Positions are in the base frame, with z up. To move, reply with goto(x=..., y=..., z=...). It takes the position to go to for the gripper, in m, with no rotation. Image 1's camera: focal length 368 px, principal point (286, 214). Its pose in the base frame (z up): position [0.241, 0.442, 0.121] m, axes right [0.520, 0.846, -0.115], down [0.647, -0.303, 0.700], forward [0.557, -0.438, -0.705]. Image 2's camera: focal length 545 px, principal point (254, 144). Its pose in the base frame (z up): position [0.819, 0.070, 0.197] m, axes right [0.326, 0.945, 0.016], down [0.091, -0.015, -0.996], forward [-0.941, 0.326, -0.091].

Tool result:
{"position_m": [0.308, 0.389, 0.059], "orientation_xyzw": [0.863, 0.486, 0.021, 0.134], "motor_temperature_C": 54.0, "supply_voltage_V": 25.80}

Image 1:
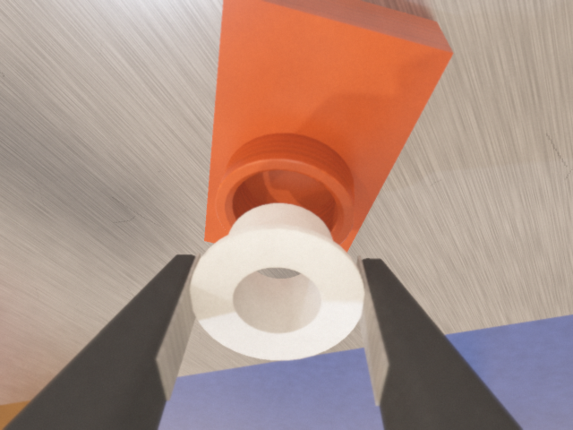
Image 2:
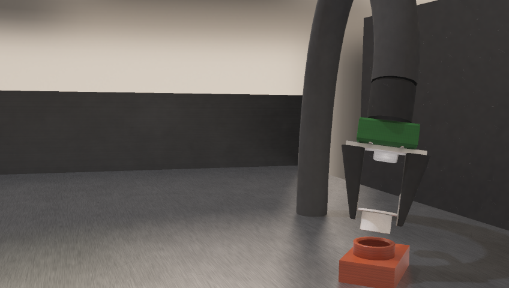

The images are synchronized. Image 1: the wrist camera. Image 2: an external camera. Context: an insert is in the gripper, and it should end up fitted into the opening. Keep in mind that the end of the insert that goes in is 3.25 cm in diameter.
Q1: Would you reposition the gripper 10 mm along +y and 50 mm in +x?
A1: goto(x=0.358, y=0.399, z=0.059)
